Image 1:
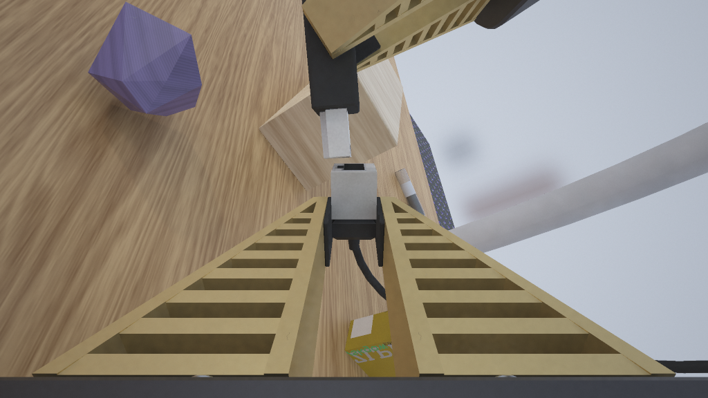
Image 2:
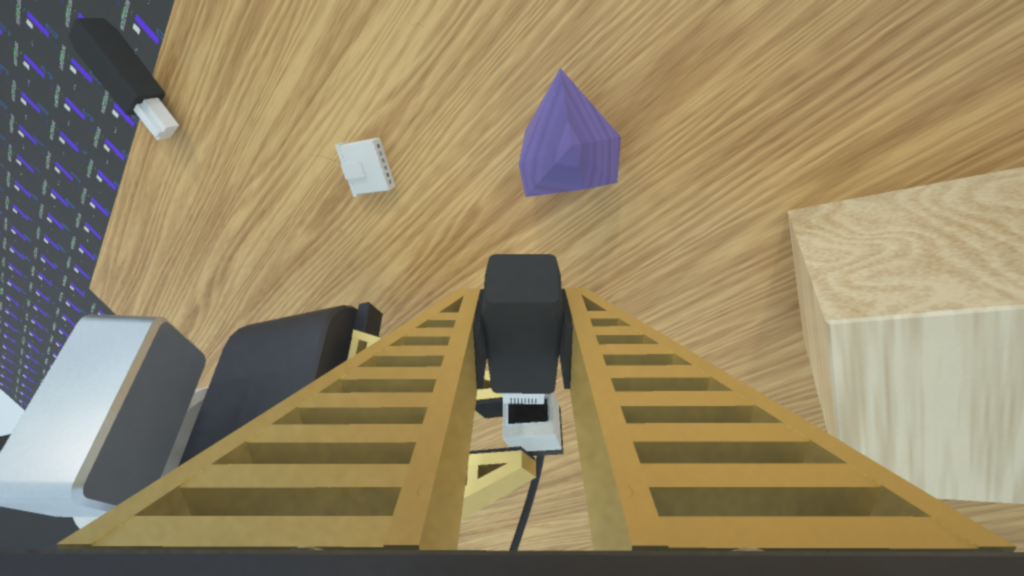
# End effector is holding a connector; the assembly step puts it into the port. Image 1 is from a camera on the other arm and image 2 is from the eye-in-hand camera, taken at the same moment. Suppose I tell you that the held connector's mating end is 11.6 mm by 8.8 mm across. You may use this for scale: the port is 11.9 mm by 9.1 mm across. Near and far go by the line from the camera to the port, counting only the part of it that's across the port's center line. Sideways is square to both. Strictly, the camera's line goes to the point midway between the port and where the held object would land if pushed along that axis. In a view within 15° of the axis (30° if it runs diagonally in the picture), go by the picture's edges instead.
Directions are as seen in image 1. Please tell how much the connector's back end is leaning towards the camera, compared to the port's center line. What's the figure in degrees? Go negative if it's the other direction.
-10.1
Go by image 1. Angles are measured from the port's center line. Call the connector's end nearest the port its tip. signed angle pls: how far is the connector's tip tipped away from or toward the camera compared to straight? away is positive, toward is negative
-10.1°
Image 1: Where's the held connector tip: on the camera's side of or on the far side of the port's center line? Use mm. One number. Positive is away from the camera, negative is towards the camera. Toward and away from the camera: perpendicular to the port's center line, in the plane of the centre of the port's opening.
-1
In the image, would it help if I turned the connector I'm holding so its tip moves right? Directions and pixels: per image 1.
No
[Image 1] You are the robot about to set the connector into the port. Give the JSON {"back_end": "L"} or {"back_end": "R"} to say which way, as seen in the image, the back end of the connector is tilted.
{"back_end": "L"}
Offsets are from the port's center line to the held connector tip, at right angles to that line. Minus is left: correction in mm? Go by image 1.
4 mm
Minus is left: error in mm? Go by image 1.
-4 mm
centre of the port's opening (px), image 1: (354, 166)
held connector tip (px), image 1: (341, 157)
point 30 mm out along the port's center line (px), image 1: (354, 71)
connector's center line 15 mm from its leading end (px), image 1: (337, 111)
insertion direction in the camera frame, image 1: [0.00, 0.96, 0.28]
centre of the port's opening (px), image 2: (527, 411)
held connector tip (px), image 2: (523, 393)
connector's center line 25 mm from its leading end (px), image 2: (523, 349)
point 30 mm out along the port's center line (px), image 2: (506, 371)
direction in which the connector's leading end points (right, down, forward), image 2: [0.02, 0.62, 0.79]
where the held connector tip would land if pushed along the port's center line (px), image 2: (525, 397)
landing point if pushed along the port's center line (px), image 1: (341, 167)
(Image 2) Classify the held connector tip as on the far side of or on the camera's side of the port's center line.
far side
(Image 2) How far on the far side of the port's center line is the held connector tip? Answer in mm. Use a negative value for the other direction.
4
